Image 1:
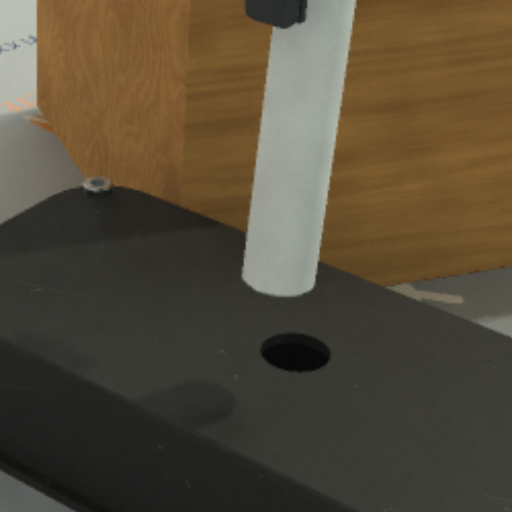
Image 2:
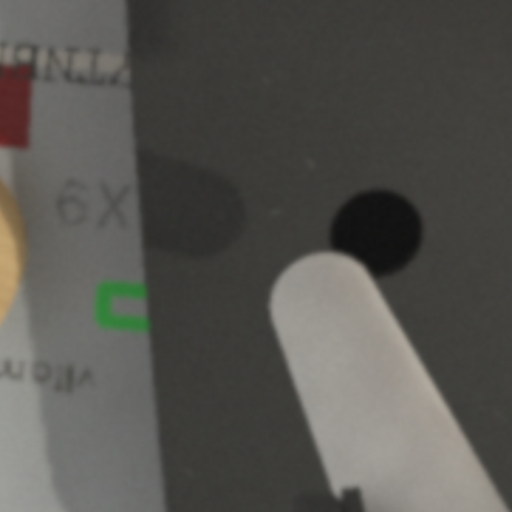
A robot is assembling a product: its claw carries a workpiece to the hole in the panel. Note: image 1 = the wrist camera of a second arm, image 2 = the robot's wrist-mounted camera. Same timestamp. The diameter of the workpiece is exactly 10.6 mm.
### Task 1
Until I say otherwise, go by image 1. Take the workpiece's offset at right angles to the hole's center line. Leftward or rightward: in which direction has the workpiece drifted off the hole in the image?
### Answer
Leftward
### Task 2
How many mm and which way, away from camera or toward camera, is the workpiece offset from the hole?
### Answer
6.8 mm toward the camera.
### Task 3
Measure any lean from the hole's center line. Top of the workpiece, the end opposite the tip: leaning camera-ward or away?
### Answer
Away
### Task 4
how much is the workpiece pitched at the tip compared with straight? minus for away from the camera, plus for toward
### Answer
+5°
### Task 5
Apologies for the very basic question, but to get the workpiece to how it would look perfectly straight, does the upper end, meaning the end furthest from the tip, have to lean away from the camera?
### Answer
No
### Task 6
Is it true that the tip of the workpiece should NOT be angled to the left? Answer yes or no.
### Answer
yes
